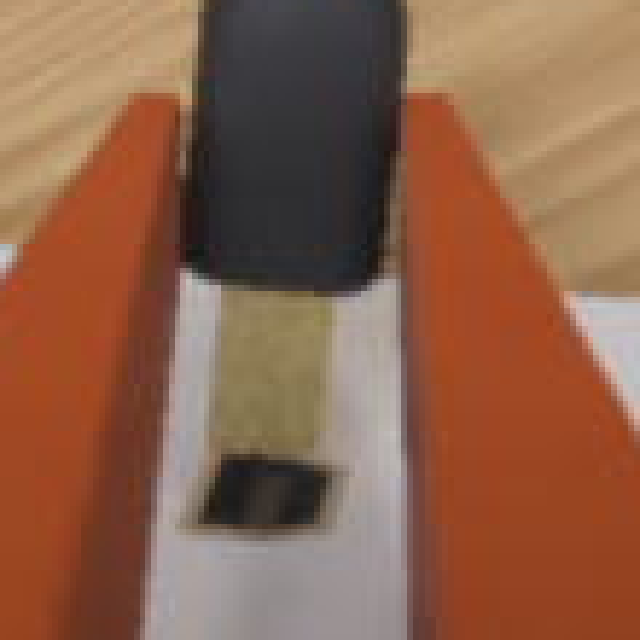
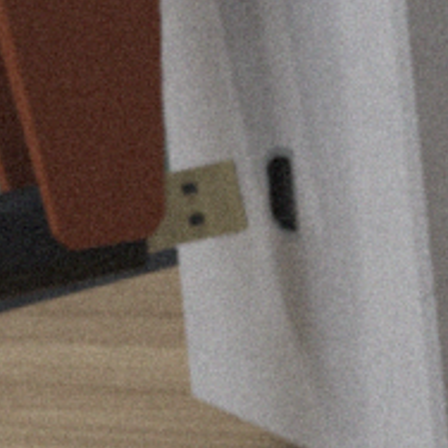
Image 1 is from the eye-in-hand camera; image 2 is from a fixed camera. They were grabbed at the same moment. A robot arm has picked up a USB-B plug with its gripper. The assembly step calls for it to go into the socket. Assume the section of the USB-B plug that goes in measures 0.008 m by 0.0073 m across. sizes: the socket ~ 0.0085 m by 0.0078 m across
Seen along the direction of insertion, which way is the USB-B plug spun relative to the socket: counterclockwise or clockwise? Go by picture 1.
It's spun counterclockwise.
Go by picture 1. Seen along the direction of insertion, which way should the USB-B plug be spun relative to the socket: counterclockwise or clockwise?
It should be spun clockwise.
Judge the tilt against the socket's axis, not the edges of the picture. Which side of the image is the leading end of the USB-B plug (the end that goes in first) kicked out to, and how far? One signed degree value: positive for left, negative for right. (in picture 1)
6°
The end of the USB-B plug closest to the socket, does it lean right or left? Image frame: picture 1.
It leans left.
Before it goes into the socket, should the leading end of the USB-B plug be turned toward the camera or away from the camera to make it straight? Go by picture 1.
away
